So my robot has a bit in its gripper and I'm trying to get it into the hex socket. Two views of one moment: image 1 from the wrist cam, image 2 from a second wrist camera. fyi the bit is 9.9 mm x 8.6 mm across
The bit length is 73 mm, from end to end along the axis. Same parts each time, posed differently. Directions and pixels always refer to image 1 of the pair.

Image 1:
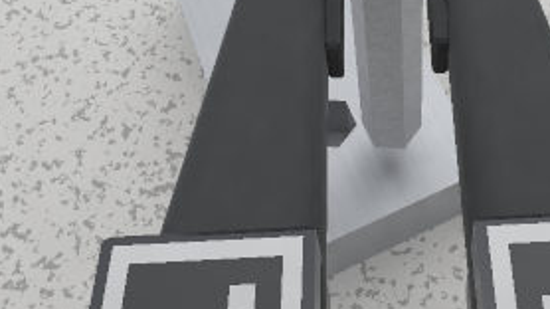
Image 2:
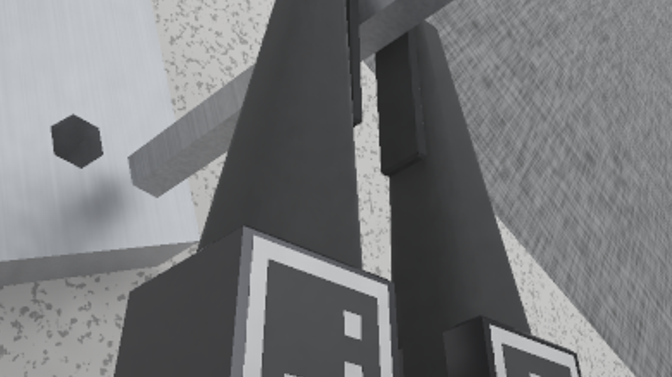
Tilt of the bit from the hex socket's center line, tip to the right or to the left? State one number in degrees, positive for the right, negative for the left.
0

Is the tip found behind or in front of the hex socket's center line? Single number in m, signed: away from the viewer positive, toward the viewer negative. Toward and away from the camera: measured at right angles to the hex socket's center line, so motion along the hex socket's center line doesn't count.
-0.0057

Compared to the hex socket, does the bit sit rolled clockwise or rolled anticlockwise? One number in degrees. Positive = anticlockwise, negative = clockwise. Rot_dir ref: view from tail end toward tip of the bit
0

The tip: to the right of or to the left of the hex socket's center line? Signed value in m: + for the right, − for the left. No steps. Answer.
0.0107

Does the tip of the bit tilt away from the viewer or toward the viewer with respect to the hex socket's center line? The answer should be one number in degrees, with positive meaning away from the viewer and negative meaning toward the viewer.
0

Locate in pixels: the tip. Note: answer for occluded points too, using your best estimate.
(391, 125)

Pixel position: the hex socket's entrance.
(327, 122)

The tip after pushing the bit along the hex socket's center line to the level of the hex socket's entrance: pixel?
(392, 144)

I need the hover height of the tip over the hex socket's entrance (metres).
0.0065 m

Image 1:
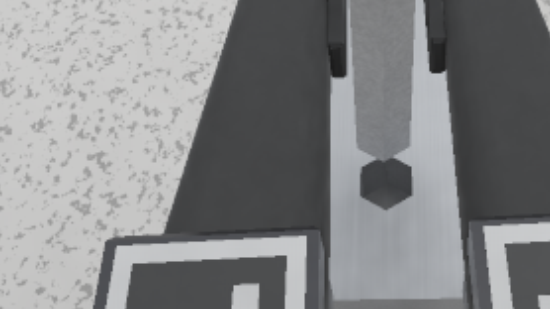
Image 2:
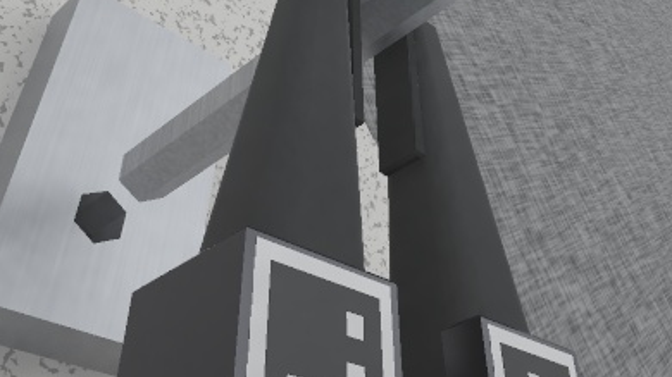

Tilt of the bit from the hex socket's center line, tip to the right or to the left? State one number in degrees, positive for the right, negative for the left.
-1

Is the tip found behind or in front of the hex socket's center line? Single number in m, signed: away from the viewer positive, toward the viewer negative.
0.0022

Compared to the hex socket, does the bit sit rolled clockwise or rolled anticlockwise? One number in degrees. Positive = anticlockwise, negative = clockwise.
2

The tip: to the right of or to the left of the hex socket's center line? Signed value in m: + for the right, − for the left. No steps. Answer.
-0.0001

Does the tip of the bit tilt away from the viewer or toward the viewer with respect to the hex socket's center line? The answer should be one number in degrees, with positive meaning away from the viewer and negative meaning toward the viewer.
-2

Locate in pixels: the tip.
(383, 135)

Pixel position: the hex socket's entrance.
(386, 181)

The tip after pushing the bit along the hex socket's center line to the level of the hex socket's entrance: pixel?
(384, 169)

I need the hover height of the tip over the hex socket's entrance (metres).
0.0123 m

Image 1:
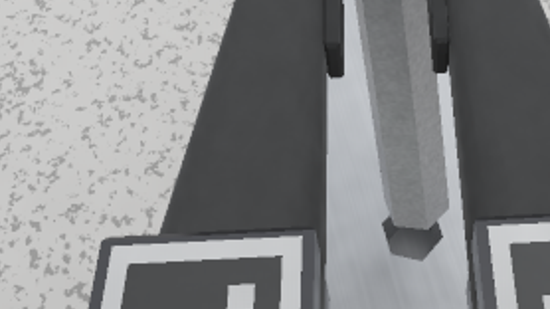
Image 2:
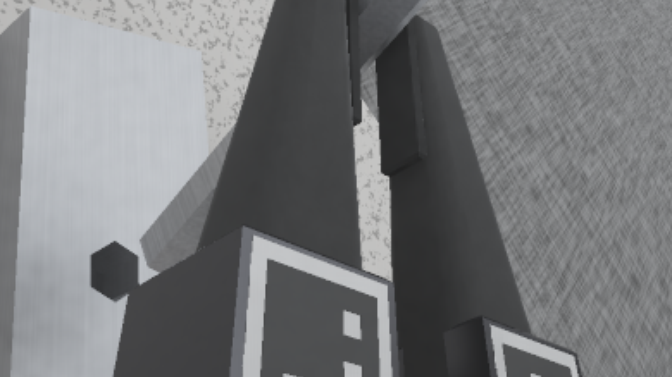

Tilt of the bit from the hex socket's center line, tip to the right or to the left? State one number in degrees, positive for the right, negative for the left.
7

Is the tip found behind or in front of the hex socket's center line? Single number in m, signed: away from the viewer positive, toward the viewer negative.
-0.0014

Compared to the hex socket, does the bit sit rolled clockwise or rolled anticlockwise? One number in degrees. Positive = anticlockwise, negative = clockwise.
1

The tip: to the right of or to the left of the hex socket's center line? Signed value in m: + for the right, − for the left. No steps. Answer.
0.0006

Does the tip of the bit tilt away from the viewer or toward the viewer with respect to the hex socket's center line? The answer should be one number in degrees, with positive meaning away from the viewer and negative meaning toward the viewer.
-20

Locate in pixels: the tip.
(417, 207)

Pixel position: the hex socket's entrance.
(412, 230)

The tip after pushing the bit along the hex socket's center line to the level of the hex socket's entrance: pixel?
(415, 239)

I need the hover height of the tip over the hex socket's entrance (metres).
0.0146 m

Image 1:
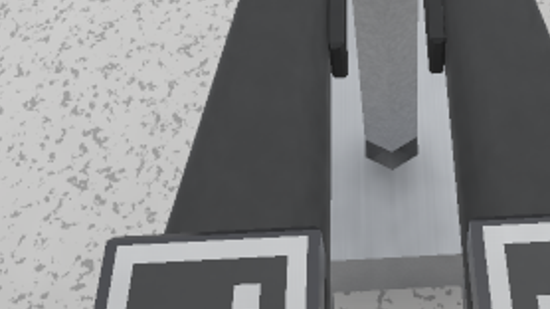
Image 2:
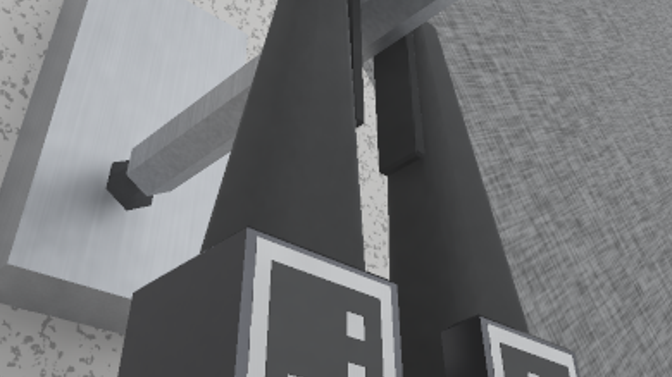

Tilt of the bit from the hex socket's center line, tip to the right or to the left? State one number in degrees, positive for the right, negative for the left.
0

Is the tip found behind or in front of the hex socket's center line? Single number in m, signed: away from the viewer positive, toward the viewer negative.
0.0000

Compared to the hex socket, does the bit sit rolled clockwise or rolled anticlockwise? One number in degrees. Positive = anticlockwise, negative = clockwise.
0

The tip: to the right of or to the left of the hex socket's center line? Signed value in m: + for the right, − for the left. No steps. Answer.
0.0000

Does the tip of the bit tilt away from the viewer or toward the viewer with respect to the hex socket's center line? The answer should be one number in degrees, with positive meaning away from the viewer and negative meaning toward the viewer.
0

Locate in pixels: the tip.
(390, 125)

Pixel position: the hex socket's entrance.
(391, 141)

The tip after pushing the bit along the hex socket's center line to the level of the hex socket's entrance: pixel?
(391, 141)

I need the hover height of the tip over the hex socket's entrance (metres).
0.0055 m

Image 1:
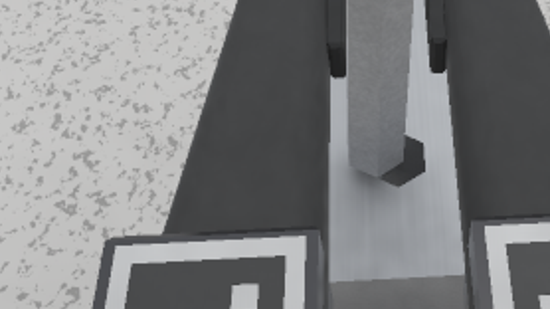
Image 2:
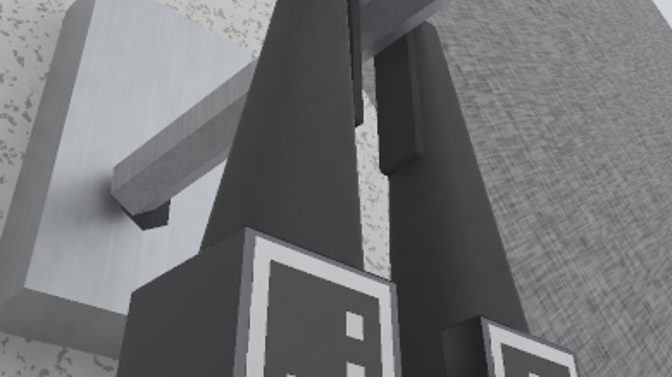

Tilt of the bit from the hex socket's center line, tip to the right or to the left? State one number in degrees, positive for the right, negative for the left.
-3

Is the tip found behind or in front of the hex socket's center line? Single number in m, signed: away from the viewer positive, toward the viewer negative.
0.0007

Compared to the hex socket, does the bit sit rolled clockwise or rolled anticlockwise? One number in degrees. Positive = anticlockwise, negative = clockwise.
3

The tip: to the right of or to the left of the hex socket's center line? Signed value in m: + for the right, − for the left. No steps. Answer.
-0.0035

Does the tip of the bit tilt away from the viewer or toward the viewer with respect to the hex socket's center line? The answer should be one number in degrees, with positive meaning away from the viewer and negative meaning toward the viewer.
0

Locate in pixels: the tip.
(374, 151)

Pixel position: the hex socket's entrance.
(397, 158)

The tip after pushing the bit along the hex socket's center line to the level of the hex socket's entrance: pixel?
(375, 155)

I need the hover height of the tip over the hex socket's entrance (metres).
0.0011 m
